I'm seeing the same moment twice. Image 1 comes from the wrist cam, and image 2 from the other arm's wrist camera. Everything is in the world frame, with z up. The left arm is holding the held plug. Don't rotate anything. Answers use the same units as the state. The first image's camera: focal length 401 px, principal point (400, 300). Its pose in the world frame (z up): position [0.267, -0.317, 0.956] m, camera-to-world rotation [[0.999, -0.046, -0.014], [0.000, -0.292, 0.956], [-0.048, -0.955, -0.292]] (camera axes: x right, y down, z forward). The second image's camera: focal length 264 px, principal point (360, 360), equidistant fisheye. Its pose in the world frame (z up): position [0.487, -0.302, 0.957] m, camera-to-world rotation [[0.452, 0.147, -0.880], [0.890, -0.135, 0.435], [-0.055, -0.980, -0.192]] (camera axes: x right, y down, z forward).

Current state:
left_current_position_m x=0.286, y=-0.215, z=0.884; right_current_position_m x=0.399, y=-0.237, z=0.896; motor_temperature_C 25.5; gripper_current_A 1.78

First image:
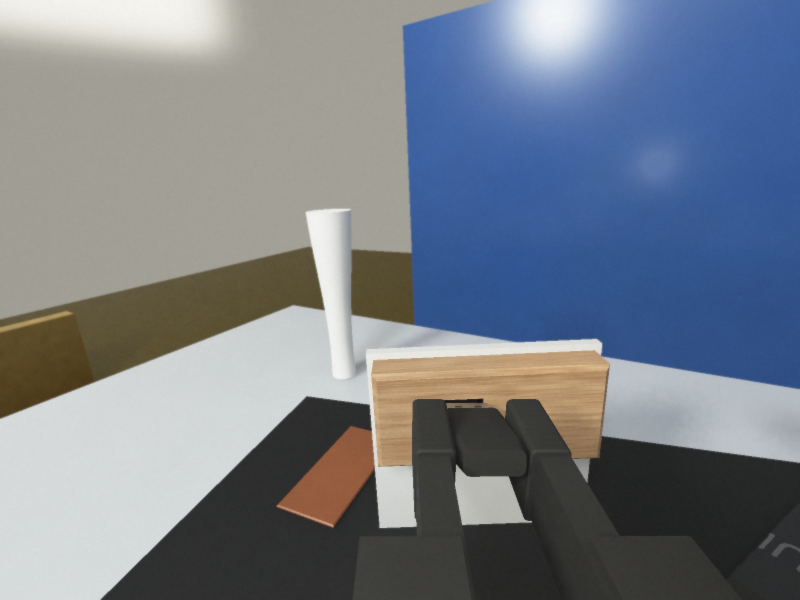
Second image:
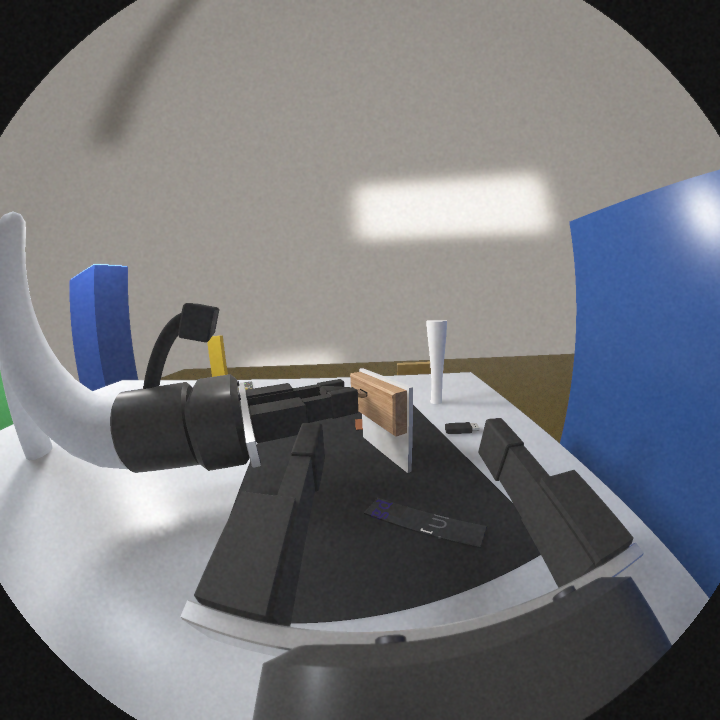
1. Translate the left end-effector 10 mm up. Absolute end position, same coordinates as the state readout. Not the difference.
x=0.286, y=-0.215, z=0.894
